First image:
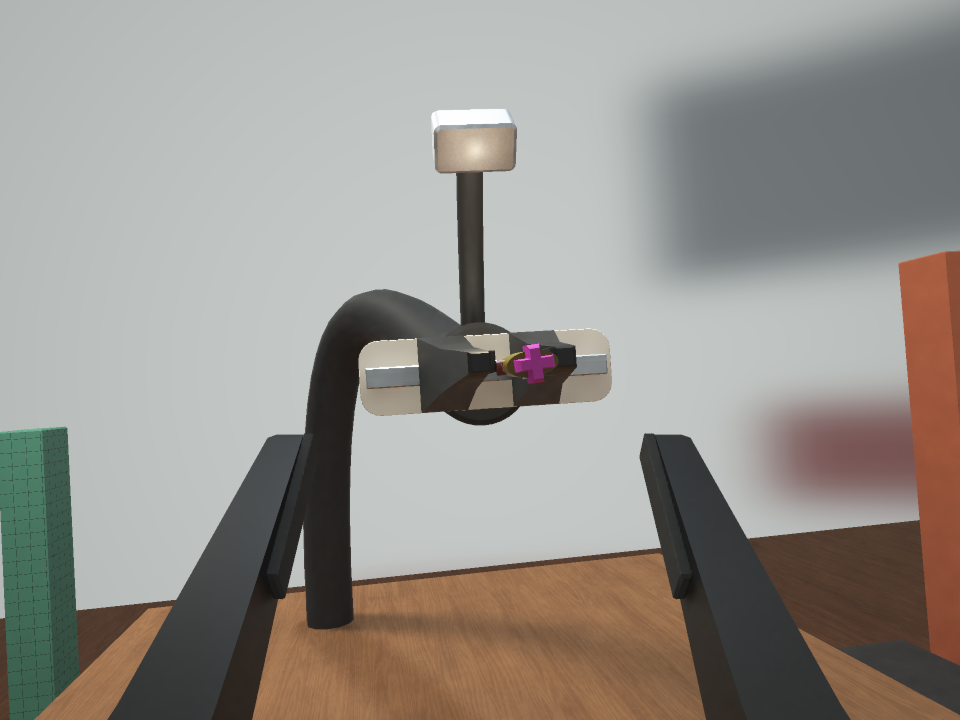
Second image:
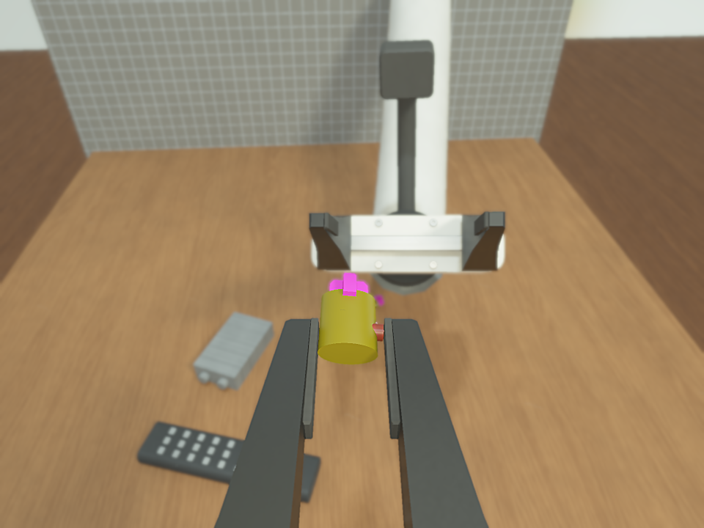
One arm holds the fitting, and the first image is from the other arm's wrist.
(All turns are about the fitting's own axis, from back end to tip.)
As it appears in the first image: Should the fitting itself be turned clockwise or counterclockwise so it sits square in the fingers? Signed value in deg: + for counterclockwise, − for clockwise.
-4.8
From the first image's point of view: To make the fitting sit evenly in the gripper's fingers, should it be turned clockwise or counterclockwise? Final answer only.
clockwise
